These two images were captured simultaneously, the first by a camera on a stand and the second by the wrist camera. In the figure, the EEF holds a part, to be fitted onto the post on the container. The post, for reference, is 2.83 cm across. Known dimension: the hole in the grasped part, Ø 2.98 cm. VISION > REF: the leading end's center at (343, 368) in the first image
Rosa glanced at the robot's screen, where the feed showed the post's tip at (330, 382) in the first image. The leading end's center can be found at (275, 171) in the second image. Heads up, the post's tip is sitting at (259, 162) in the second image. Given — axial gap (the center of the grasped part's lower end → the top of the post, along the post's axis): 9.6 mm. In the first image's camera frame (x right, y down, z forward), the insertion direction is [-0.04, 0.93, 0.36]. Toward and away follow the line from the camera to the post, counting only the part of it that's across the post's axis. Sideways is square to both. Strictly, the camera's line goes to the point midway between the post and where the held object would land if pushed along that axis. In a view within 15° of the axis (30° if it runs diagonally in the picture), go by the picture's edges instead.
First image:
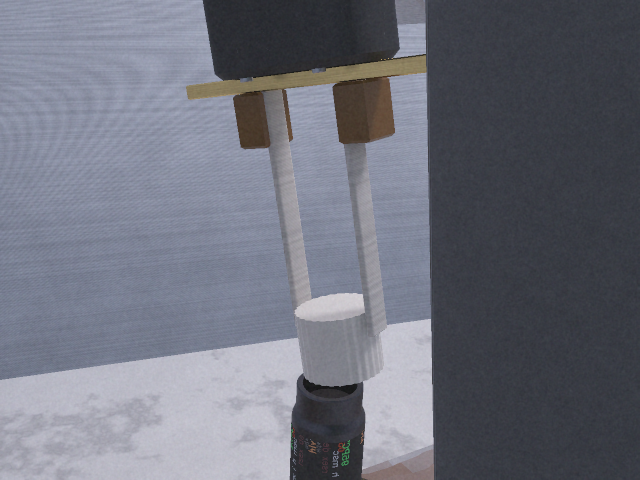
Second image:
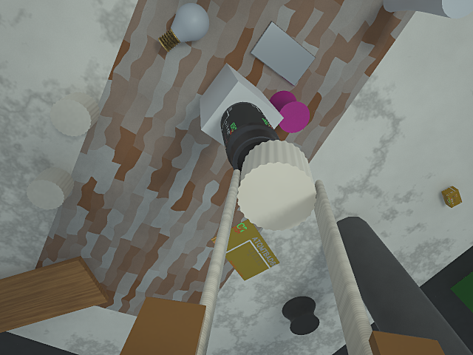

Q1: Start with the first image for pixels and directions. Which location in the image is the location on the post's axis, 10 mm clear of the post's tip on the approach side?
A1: (331, 362)

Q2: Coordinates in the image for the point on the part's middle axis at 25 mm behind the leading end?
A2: (336, 311)

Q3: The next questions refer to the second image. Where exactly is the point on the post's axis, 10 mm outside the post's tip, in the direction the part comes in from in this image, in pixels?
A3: (262, 170)

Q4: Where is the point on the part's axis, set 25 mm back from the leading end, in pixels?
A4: (276, 195)

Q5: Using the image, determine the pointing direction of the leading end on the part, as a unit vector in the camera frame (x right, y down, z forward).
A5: [0.10, -0.42, 0.90]

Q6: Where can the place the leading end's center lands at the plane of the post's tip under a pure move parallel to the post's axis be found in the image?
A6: (271, 163)

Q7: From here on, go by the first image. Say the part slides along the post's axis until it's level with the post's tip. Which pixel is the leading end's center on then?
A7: (342, 388)

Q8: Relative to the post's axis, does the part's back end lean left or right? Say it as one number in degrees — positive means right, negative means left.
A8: -10

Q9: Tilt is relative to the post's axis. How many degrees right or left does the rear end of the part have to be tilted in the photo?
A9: 10° right.

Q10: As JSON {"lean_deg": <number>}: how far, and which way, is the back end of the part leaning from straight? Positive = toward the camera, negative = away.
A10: {"lean_deg": -7}

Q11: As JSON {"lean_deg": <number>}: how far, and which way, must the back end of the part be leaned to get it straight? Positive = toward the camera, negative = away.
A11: {"lean_deg": 7}

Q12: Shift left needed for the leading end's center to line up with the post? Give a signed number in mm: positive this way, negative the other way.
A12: +5

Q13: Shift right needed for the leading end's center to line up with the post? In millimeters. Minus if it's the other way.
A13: -5

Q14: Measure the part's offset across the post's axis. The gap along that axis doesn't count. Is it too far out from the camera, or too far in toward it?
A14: Too far in toward the camera, 4 mm.

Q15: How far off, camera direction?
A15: 4 mm too close to the camera.
